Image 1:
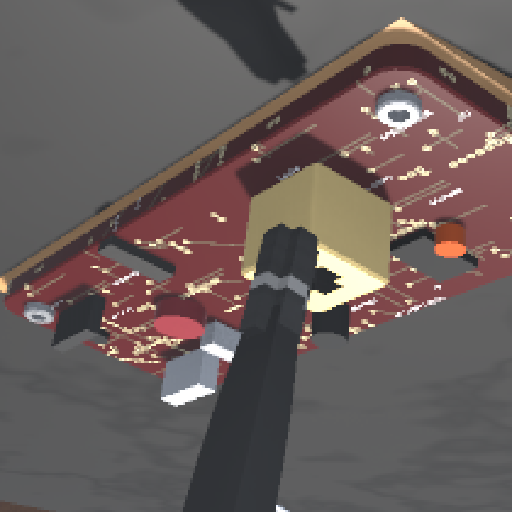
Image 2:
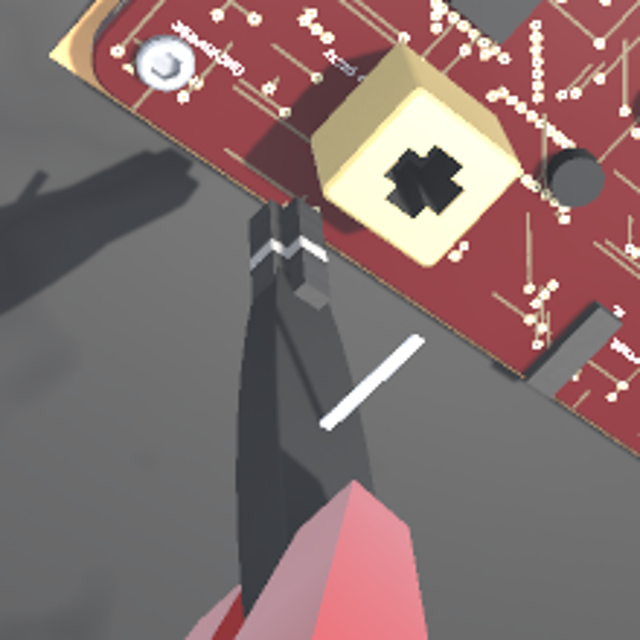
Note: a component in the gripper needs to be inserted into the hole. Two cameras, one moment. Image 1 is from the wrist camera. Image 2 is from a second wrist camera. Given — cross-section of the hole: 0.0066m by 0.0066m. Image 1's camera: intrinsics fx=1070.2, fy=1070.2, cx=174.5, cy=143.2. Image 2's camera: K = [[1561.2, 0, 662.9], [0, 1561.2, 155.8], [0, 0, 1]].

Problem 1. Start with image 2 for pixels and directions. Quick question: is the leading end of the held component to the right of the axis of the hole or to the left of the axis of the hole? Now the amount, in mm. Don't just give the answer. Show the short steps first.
Tip at [285, 223], hole at [424, 182]
Gap along the axis ≈ 1.6 mm
Pushed straight in, it lands at [284, 215]
Its miss has a component of 143.9 px to the left
Scale that way ≈ 11.92 px/mm
Offset = 143.9 / 11.92 = 12.1 mm
=> left, 12.1 mm
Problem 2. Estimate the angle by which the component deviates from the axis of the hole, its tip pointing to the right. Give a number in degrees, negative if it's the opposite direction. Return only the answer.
4
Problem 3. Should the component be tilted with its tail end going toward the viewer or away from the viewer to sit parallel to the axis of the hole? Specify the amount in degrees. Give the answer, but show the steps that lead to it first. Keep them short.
If it were straight, the component would be seen about 28° from end-on
It's seen about 34° from end-on
Its tail end leans 34 - 28 = 6° away from the viewer, so its tip points toward the viewer
=> toward, 6°
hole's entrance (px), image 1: [313, 280]
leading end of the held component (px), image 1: [292, 238]
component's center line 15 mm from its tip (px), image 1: [263, 361]
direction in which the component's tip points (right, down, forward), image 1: [0.26, -0.77, 0.58]
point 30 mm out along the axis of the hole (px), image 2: [493, 371]
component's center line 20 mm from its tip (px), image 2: [297, 374]
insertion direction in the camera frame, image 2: [-0.29, -0.43, 0.86]
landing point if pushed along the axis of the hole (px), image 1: [294, 225]
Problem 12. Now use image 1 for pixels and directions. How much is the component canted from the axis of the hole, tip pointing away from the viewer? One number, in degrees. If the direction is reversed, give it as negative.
2
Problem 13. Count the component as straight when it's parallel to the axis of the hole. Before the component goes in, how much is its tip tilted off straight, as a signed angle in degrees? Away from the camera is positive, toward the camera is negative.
+2°
